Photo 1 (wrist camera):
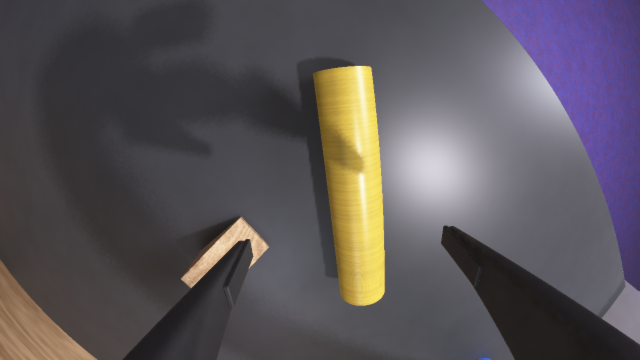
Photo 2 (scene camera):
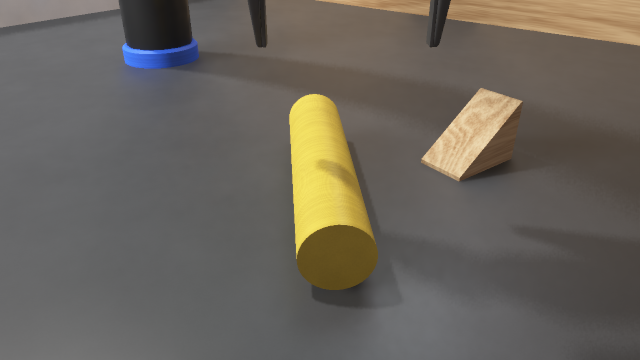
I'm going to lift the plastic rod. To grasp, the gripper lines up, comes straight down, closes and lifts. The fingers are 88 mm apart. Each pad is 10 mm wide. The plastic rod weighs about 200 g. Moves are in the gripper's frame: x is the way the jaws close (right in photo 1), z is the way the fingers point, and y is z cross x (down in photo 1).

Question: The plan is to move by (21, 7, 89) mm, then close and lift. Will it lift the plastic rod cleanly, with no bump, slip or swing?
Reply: Yes.

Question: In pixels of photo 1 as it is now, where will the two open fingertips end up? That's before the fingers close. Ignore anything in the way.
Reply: (307, 193) and (419, 186)

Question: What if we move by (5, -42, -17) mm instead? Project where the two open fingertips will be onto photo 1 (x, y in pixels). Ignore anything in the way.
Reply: (236, 166) and (481, 154)

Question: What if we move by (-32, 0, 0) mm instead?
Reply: (189, 247) and (375, 241)
